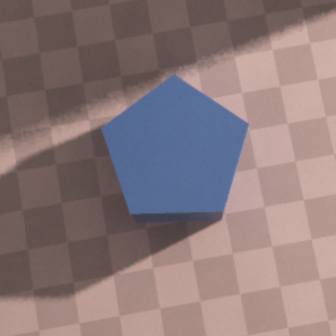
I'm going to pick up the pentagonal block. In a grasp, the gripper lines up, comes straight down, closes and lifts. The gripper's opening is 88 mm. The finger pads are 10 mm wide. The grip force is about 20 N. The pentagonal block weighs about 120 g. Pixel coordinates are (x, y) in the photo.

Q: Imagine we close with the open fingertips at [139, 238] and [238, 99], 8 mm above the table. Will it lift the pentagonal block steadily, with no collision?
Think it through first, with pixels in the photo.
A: Way in: clear.
The fingers overlap it by 31 mm from their tips.
Width at the pads: 66 mm
Once gripped, the pads press on it head-on.
Weight: about 120 g
Center of mass: [176, 156], 7 mm horizontally from the middle of where it's gripped
The pads can hold that.
Answer: Yes.
